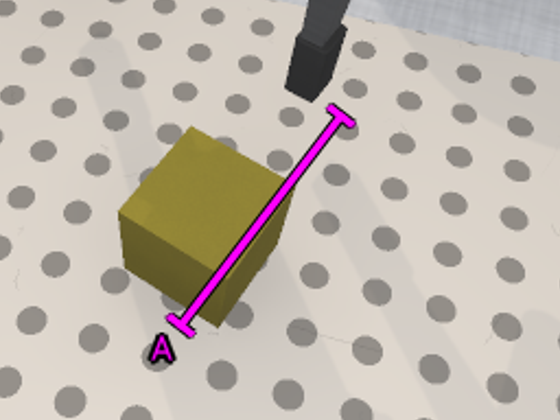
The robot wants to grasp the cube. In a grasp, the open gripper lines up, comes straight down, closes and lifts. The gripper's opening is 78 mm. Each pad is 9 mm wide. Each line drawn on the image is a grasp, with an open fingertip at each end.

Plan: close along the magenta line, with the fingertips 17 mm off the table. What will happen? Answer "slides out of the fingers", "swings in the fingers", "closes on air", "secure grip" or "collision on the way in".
secure grip
